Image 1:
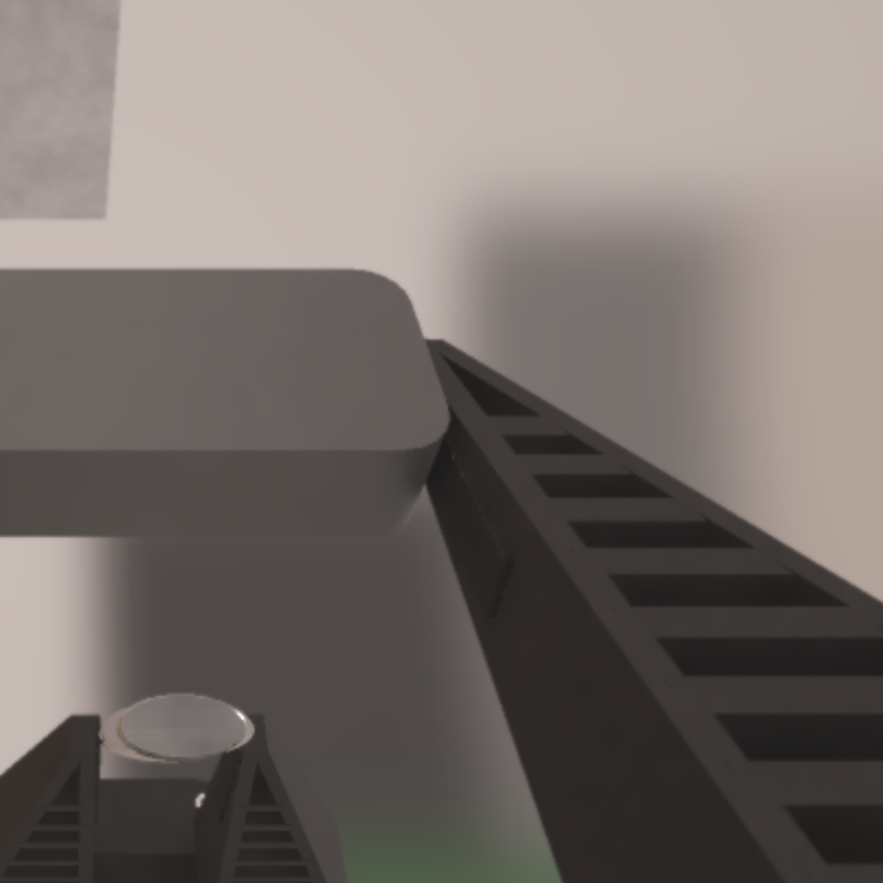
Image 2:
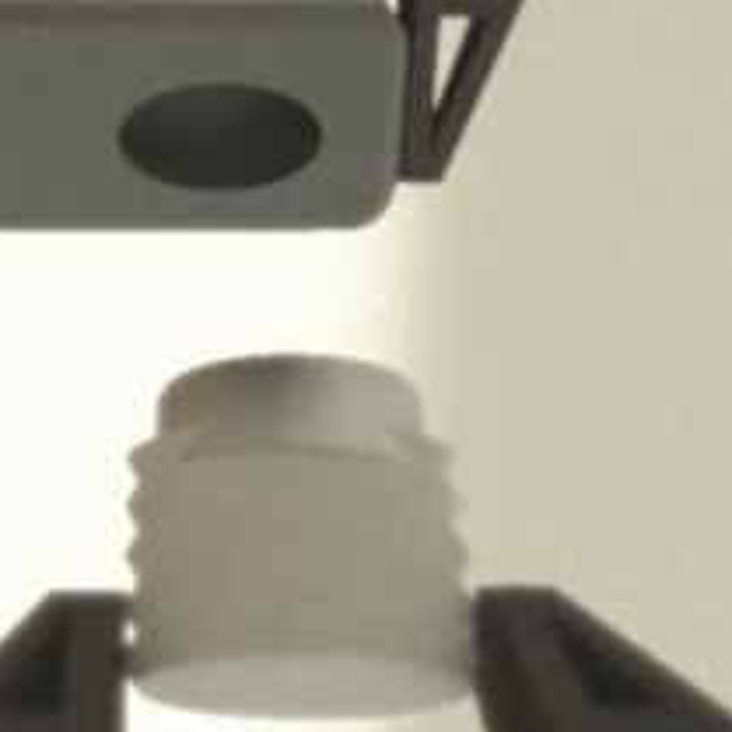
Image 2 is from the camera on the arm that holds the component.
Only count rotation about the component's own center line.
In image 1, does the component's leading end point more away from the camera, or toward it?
toward
